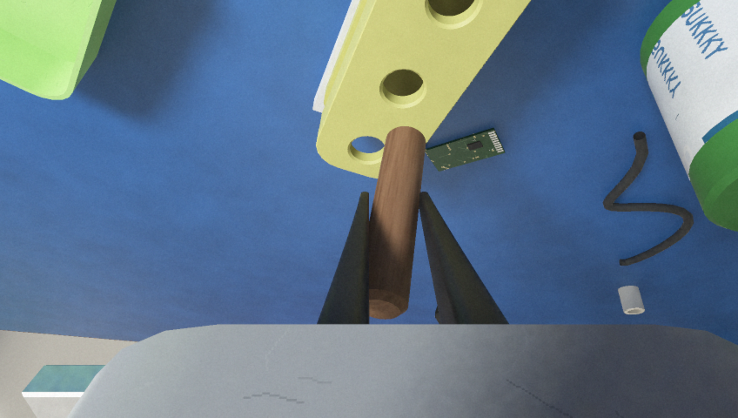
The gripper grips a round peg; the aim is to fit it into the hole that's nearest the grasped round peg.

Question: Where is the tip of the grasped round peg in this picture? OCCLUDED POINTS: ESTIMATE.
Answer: [406, 138]

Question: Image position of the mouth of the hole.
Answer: [403, 89]

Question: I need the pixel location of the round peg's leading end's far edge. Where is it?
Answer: [406, 149]

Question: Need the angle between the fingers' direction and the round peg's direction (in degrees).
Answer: 23°

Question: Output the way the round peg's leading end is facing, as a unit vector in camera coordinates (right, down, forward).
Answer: [0.16, -0.76, 0.63]

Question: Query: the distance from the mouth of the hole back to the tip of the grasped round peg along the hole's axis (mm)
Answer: 20 mm

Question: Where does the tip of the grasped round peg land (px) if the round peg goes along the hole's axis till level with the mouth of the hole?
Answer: [405, 105]

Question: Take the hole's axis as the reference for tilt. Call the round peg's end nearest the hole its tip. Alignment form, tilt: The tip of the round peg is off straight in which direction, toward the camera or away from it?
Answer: The tip is off straight by 4° away from the camera.

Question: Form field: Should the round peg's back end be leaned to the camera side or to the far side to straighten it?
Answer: The back end should be leaned 4° to the far side.

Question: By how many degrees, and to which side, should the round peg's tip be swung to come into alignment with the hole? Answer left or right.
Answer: 6 degrees, left

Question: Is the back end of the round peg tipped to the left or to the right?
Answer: left

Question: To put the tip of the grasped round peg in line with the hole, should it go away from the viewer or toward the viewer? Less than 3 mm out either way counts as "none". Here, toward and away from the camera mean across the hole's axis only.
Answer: Toward
